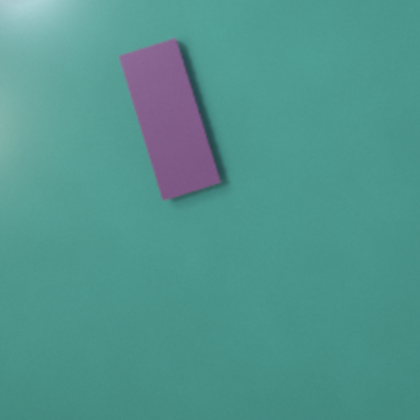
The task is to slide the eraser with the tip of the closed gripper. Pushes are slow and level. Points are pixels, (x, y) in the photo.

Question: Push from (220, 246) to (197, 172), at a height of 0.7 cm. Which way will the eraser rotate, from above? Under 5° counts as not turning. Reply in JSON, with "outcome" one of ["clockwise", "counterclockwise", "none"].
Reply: {"outcome": "none"}
